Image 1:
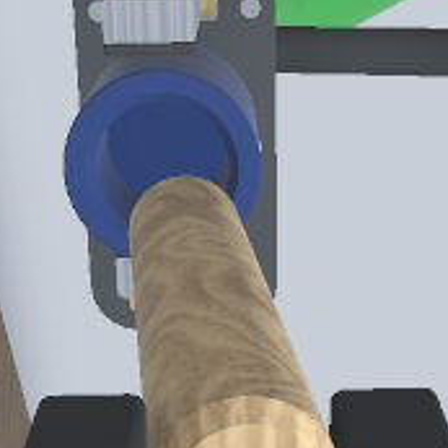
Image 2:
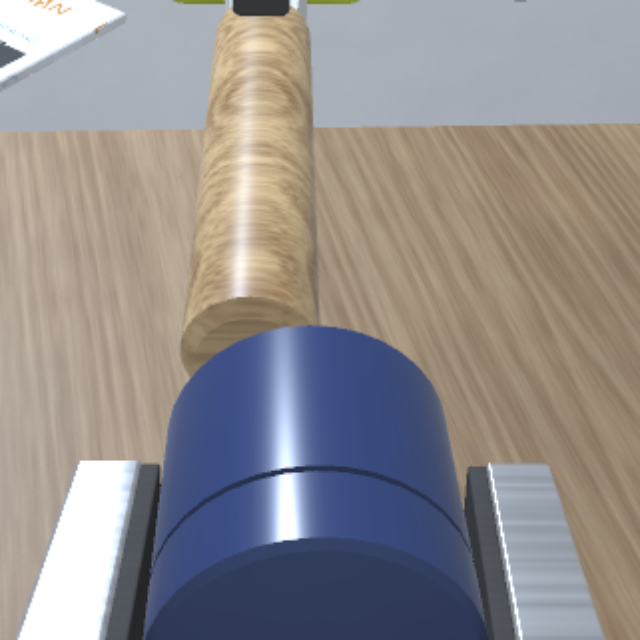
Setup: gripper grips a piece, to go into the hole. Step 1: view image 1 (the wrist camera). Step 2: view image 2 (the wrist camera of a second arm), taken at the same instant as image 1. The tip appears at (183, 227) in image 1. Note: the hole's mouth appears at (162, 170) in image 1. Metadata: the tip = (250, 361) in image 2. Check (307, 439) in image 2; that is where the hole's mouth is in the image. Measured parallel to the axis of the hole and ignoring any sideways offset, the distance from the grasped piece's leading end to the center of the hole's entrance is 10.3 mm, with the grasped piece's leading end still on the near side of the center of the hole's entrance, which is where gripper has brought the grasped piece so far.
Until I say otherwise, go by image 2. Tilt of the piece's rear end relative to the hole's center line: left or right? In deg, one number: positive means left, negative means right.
-1
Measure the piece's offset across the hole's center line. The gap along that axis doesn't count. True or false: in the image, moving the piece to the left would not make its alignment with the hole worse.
False
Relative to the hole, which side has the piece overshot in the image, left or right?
Left
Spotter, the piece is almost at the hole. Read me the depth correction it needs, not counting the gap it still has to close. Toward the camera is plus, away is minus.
-3.7 mm
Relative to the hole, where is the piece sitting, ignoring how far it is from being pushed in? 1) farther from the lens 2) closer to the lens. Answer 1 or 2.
2
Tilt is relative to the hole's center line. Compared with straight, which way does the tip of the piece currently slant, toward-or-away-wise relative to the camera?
Away from the camera
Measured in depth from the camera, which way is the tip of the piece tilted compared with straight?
Away from the camera
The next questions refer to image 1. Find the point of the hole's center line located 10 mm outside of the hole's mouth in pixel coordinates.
(158, 185)
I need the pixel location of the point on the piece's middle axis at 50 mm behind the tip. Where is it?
(210, 339)
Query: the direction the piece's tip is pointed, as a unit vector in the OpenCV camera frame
[-0.10, -0.36, 0.93]
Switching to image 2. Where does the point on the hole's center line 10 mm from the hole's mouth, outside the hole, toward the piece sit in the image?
(305, 386)
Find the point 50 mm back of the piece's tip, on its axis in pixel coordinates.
(258, 147)
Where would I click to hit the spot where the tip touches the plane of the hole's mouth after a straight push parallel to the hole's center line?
(248, 415)
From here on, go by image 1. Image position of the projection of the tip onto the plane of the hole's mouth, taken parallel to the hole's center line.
(185, 210)
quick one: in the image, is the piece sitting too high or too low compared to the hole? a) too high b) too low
b
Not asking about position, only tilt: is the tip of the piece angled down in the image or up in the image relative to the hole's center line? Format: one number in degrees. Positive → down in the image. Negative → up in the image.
+1
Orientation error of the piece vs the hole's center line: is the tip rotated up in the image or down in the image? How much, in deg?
Down, 1 deg
